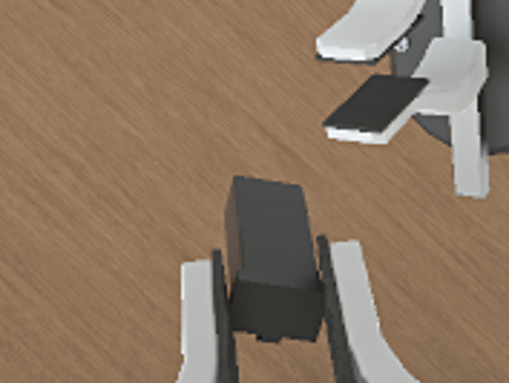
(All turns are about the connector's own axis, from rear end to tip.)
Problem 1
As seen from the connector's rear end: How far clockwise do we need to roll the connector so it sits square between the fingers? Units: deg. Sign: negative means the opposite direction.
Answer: -19
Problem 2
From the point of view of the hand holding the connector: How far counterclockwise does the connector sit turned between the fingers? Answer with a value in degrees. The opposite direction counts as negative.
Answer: -19
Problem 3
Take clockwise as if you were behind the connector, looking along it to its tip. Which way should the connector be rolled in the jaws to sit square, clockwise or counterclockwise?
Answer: counterclockwise
